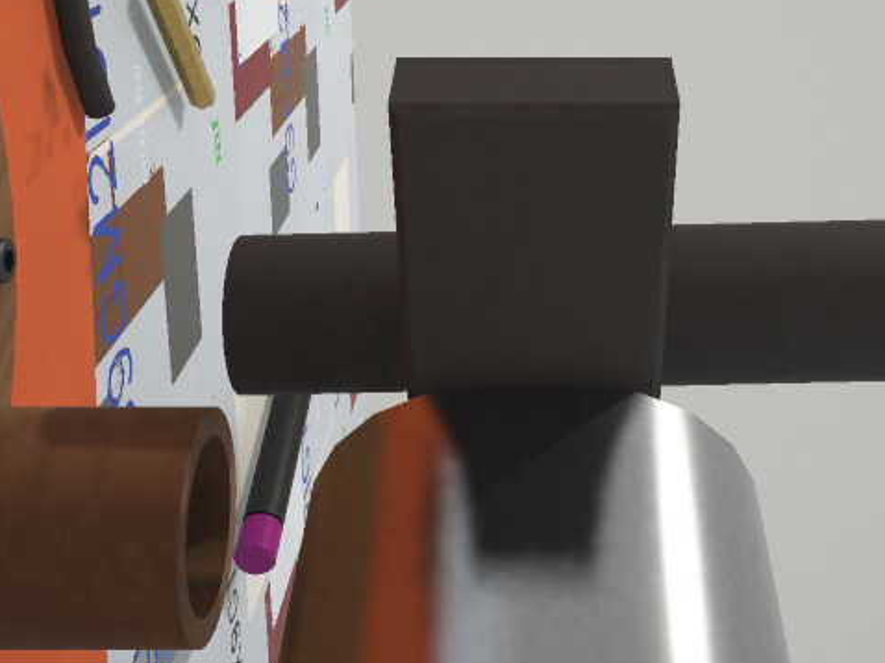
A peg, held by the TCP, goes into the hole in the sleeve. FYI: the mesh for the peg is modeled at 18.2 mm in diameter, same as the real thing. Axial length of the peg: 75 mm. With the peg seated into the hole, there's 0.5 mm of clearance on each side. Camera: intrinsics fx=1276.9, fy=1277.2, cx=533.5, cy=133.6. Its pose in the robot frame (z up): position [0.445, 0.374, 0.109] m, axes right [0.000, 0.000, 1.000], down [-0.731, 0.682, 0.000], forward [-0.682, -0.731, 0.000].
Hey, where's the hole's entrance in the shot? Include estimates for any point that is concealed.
(209, 525)
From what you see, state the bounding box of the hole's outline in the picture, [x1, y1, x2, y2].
[185, 435, 230, 619]
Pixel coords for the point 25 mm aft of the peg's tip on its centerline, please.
(461, 309)
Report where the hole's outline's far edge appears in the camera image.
(230, 518)
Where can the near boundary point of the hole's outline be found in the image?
(186, 533)
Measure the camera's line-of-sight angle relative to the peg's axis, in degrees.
76
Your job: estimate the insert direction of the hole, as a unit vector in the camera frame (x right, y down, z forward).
[-1.00, 0.00, 0.00]
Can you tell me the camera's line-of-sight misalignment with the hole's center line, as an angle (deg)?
76
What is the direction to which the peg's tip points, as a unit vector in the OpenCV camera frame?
[-1.00, 0.03, 0.01]
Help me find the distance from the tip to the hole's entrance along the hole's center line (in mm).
2
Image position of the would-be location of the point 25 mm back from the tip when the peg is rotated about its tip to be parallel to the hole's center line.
(461, 314)
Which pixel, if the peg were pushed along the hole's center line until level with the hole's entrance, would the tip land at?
(224, 314)
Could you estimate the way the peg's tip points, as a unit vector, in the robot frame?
[-0.03, 0.01, -1.00]
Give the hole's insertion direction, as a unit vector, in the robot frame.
[0.00, 0.00, -1.00]
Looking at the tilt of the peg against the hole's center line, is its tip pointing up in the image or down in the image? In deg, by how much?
1° down
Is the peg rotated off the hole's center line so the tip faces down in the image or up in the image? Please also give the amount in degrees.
1° down
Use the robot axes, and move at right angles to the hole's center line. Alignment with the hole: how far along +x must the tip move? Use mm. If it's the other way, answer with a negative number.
-12
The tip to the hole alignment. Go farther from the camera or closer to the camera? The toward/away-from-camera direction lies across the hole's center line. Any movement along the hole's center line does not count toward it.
closer
